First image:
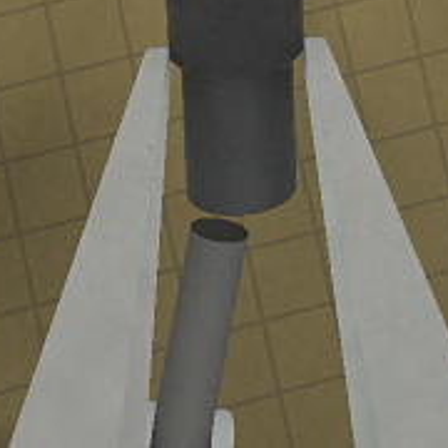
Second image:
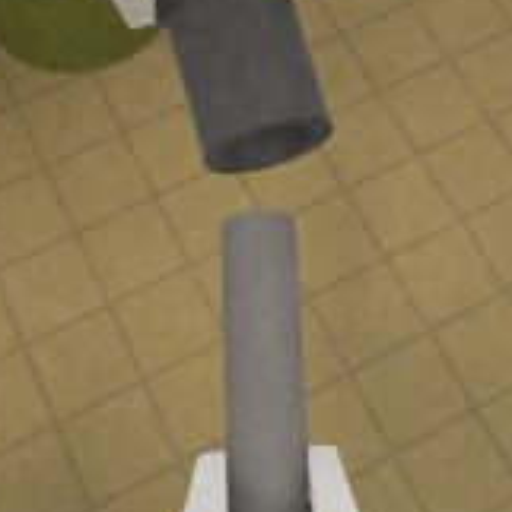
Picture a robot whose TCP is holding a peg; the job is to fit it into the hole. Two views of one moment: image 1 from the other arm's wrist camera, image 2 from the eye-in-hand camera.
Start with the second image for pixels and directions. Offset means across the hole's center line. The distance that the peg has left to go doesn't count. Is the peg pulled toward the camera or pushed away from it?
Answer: pushed

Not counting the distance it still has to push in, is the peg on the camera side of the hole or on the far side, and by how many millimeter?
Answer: On the far side, 3 mm.

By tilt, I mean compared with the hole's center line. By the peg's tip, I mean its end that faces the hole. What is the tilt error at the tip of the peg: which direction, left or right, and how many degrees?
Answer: Right, 12°

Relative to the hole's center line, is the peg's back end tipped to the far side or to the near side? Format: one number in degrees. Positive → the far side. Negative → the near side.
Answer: -9
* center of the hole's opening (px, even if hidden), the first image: (241, 186)
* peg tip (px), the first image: (219, 229)
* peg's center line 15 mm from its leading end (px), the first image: (197, 347)
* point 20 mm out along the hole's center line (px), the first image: (247, 335)
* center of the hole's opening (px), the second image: (269, 146)
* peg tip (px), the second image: (258, 225)
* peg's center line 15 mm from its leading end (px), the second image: (264, 365)
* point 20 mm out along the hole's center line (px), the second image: (323, 329)
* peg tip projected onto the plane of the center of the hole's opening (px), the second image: (240, 162)
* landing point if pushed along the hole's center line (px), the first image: (217, 177)

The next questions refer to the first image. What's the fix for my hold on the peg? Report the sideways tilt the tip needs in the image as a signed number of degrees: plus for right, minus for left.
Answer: -13°
